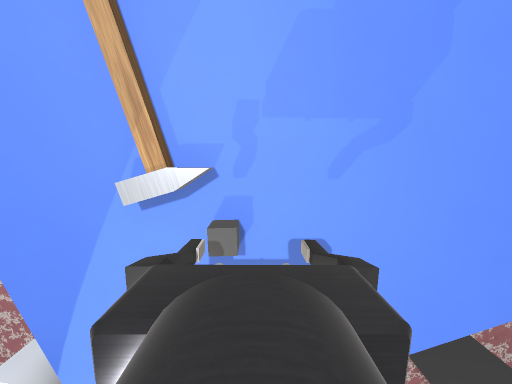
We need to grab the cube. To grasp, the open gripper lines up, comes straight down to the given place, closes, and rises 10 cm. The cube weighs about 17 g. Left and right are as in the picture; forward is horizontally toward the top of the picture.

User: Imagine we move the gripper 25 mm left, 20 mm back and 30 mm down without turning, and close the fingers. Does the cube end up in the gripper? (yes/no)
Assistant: yes

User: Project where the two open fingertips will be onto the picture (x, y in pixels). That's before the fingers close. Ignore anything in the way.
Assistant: [186, 253] and [266, 253]

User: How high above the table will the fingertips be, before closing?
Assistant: 23 mm
